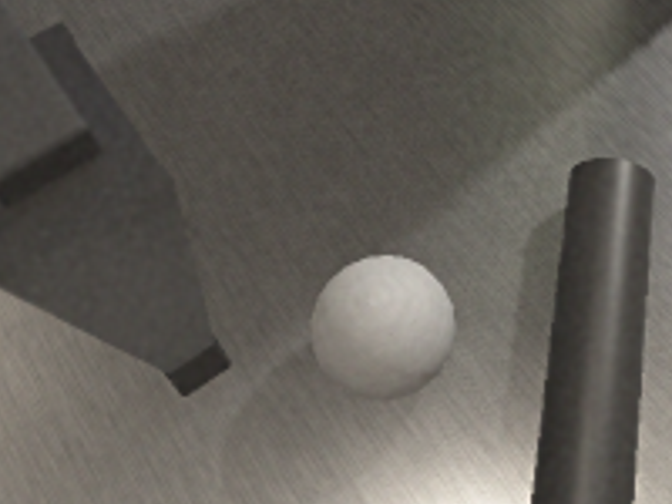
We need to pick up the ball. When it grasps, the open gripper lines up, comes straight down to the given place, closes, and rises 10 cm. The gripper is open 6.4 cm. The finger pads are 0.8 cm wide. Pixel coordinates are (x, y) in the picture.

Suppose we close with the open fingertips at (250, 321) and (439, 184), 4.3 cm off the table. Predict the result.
The fingers miss it, and close on air.
